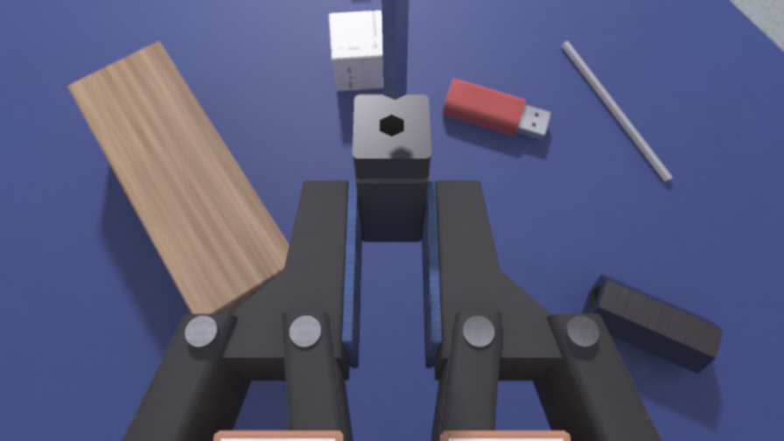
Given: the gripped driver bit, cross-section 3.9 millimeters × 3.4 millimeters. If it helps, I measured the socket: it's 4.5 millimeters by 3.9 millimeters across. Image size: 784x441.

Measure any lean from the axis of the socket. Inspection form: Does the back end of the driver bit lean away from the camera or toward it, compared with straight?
The back end leans 3° away from the camera.
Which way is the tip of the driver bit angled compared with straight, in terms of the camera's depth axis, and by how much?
Toward the camera, 3°
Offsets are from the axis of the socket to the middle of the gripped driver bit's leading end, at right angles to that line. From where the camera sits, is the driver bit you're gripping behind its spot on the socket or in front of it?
Behind
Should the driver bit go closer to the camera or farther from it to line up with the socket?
Closer
